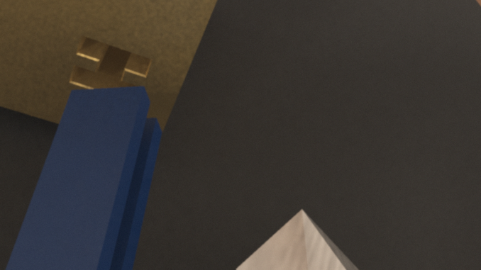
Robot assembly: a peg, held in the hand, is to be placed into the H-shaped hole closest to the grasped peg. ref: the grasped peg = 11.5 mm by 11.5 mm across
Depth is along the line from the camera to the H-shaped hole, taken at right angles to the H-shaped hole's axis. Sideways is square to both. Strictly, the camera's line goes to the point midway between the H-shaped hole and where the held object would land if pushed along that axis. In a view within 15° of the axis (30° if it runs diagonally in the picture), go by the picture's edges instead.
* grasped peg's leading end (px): (119, 110)
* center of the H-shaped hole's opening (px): (110, 71)
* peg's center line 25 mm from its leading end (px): (79, 247)
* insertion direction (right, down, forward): [0.02, -0.67, 0.74]
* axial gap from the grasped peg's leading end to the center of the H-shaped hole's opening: 12.2 mm
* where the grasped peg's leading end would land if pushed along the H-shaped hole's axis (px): (138, 62)
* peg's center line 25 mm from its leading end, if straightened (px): (65, 241)
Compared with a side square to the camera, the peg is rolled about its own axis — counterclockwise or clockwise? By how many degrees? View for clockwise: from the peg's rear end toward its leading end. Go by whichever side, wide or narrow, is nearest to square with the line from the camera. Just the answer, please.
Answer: counterclockwise, 26°
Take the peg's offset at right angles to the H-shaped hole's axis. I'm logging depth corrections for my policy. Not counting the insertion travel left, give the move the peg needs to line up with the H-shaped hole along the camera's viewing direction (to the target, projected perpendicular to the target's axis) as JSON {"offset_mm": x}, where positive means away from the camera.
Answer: {"offset_mm": 4.8}
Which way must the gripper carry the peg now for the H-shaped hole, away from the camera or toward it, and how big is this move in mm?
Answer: Away from the camera, 4.8 mm.
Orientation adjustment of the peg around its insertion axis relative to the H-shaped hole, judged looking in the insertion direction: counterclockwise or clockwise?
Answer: clockwise
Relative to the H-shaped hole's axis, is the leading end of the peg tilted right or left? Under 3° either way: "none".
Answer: left
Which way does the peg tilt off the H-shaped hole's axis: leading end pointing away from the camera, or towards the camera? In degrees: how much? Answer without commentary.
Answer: towards, 1°
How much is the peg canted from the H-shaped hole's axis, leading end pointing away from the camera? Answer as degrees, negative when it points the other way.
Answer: -1
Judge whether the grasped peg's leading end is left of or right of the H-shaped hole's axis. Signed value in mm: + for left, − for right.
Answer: -3.9
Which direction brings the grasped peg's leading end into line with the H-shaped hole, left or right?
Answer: left
